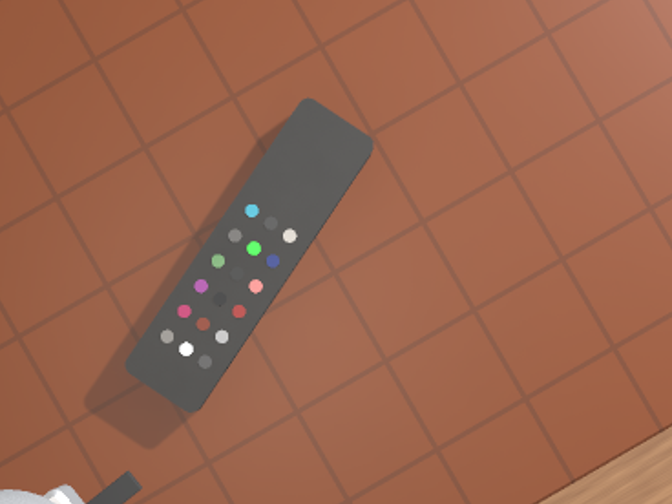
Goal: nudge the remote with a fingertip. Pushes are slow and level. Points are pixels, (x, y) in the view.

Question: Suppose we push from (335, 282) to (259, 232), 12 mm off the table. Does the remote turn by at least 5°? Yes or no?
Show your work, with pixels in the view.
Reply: In the view, it goes mostly left.
The center of mass is at (250, 256).
The push's line passes above the center of mass.
Pushing left, above the center of mass, turns it counterclockwise.
Answer: Yes
